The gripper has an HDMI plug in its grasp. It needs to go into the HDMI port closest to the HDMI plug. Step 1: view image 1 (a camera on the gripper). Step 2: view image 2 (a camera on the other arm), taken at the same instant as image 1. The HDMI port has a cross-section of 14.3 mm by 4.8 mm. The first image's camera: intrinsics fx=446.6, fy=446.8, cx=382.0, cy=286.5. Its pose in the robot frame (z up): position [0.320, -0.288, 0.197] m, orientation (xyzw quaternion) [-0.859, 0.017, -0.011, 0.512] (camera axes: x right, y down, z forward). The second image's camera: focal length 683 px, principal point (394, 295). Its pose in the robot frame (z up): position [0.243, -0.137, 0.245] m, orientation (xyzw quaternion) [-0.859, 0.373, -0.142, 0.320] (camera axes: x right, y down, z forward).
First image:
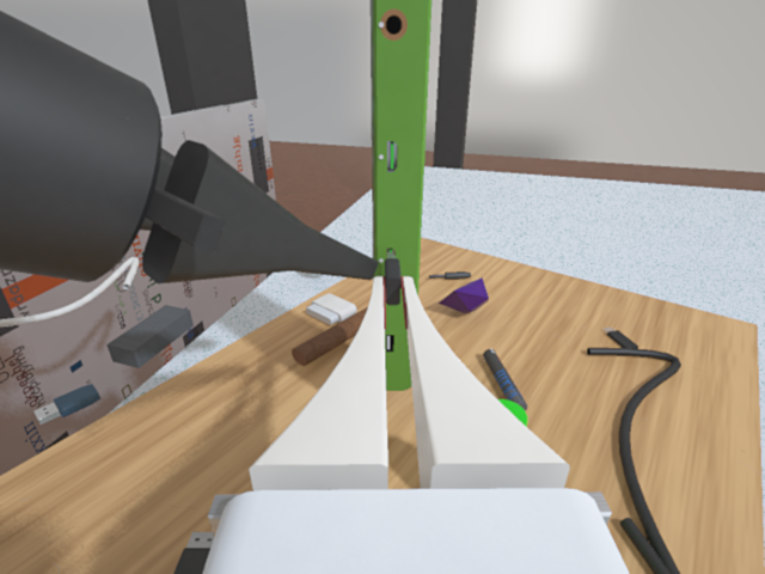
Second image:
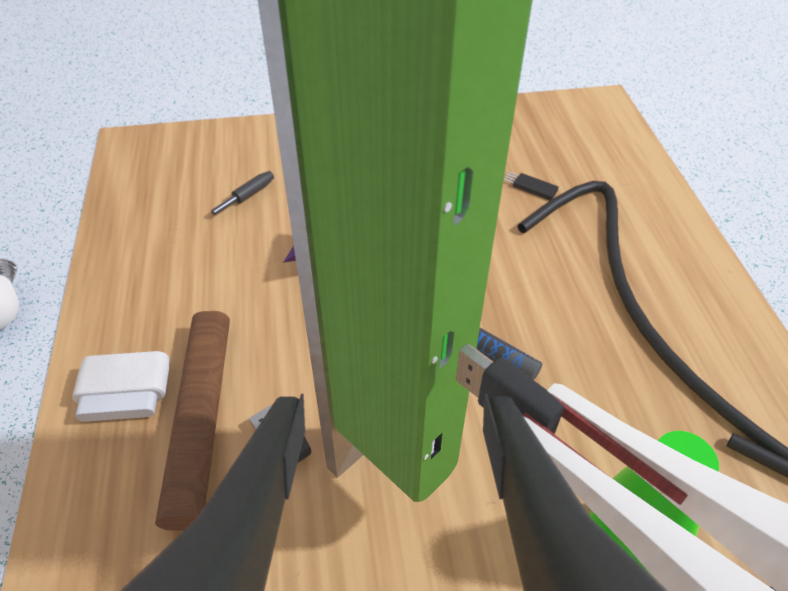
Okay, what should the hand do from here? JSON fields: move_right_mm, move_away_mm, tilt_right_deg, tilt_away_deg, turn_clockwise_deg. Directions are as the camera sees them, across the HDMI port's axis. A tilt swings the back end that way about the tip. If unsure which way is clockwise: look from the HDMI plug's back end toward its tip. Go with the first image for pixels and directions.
{"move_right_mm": 0.0, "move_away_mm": 0.0, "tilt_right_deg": 0, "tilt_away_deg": 0, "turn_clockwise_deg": 0}
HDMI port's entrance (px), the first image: (391, 260)
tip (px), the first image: (391, 264)
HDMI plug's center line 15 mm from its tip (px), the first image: (392, 277)
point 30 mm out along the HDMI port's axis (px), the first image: (392, 287)
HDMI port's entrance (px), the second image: (447, 348)
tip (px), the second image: (462, 360)
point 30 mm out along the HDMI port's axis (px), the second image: (537, 417)
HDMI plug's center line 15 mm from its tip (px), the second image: (506, 393)
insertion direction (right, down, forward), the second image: [-0.71, -0.53, 0.46]
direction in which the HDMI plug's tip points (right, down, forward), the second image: [-0.71, -0.53, 0.46]
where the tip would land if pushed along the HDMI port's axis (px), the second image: (447, 348)
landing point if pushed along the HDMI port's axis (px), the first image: (391, 260)
